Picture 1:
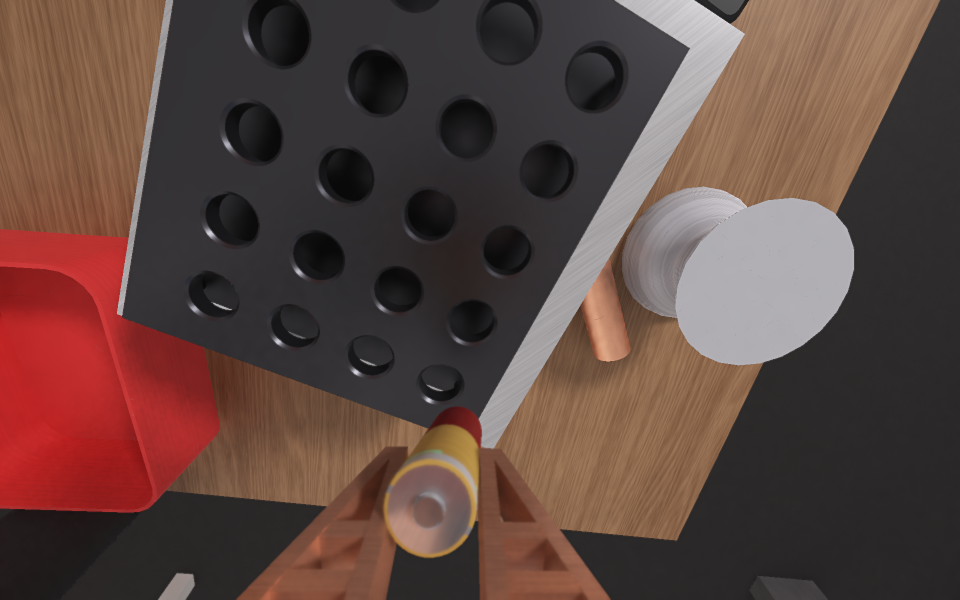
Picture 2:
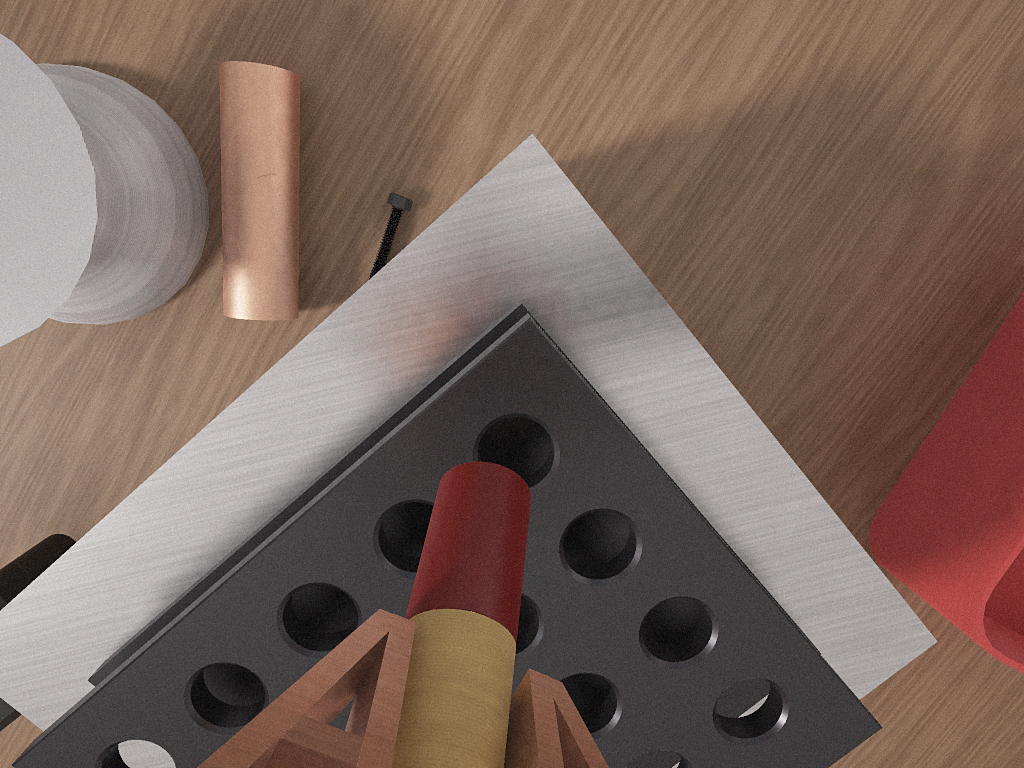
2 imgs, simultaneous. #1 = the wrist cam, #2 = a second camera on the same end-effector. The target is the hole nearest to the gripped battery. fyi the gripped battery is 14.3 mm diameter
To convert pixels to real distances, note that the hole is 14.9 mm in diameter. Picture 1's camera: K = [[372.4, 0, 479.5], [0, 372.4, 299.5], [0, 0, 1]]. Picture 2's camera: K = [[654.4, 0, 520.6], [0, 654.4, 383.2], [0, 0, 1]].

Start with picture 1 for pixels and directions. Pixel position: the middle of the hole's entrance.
(440, 384)

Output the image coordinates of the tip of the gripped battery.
(457, 431)

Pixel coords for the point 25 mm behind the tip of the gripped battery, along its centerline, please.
(447, 458)

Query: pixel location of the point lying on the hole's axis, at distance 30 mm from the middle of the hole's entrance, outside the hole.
(432, 447)

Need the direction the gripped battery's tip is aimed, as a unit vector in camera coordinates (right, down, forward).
[0.02, 0.12, 0.99]

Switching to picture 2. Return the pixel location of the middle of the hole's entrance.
(516, 455)

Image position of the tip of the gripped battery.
(485, 492)

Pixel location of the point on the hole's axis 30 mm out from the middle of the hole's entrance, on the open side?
(527, 521)

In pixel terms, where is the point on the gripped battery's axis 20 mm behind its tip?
(464, 608)

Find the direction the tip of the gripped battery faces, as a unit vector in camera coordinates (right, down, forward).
[0.09, -0.62, 0.78]

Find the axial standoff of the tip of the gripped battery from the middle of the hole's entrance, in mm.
24.5

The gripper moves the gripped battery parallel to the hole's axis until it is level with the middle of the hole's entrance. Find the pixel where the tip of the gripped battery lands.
(484, 444)

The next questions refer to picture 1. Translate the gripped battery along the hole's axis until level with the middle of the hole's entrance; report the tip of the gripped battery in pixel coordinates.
(459, 383)

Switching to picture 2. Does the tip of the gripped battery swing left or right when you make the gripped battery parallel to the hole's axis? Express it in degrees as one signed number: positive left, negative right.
10

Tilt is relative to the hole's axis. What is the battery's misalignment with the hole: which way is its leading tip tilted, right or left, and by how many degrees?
Right, 10 degrees

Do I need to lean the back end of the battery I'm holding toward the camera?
Yes.

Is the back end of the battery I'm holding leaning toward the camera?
No.

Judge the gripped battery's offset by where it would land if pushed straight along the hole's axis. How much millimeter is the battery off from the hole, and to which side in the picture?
5.9 mm to the left

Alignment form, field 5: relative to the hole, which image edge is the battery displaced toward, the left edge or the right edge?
Left edge

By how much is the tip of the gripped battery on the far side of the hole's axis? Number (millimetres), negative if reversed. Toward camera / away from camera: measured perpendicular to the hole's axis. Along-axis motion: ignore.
-2.8

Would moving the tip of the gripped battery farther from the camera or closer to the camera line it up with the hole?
Farther

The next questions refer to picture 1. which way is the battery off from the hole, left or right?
right
